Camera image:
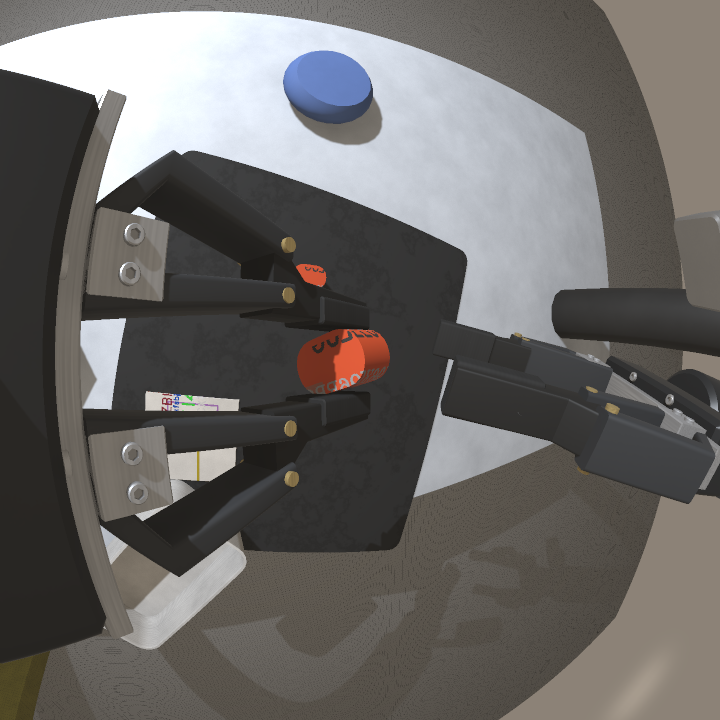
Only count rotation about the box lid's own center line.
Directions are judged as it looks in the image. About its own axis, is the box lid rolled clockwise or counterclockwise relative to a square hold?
counterclockwise
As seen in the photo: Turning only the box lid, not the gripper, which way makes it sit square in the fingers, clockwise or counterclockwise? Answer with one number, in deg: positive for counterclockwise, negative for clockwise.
-17
